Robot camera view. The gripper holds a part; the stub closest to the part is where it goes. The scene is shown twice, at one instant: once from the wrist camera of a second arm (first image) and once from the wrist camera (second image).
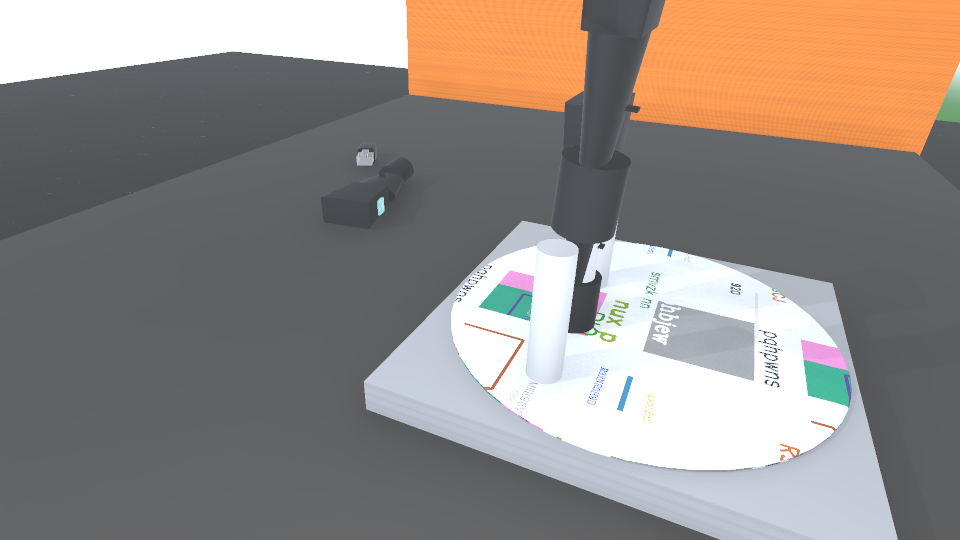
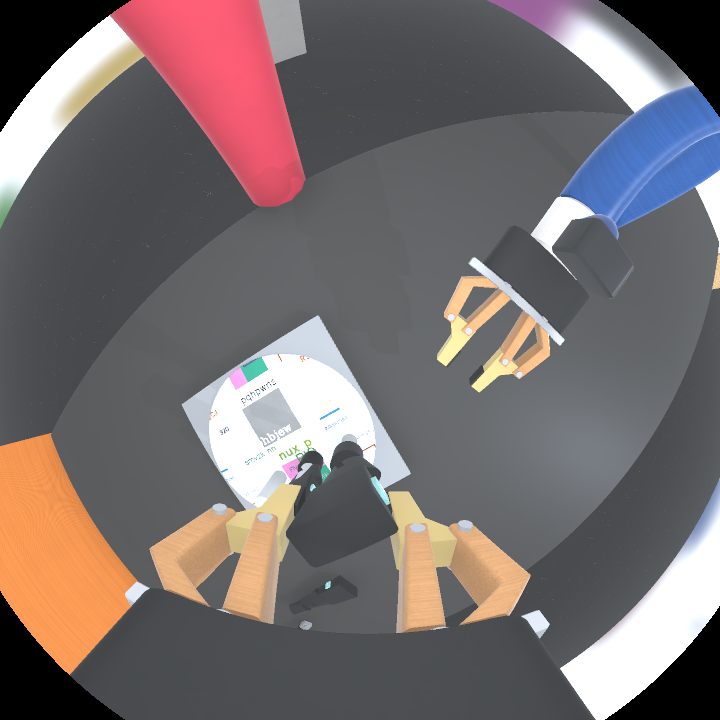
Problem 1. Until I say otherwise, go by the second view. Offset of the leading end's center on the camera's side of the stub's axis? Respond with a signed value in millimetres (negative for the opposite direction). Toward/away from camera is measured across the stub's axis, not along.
10.1

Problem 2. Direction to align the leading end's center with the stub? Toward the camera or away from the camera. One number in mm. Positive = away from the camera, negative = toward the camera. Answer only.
10.1

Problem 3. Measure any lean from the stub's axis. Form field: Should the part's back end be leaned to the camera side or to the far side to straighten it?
The back end should be leaned 4° to the far side.

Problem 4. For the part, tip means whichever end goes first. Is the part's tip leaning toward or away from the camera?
It's leaning away from the camera.
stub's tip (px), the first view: [557, 247]
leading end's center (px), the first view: [582, 228]
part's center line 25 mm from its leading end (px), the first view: [598, 145]
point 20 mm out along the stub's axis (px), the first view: [564, 186]
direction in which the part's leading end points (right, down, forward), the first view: [-0.07, 0.84, 0.53]
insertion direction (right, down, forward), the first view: [-0.03, 0.88, 0.48]
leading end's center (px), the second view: [348, 455]
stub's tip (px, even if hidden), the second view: [347, 463]
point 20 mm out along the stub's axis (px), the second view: [346, 476]
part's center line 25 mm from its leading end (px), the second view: [347, 468]
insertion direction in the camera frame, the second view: [-0.03, -0.01, 1.00]
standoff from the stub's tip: 10.7 mm
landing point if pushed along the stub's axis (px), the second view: [348, 449]
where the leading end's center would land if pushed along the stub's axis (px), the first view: [577, 261]

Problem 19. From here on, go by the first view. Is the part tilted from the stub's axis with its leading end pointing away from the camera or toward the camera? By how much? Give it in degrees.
3 degrees away

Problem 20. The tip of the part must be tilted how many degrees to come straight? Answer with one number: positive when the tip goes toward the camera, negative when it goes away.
+3°

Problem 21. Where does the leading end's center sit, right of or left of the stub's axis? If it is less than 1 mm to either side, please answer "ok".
right
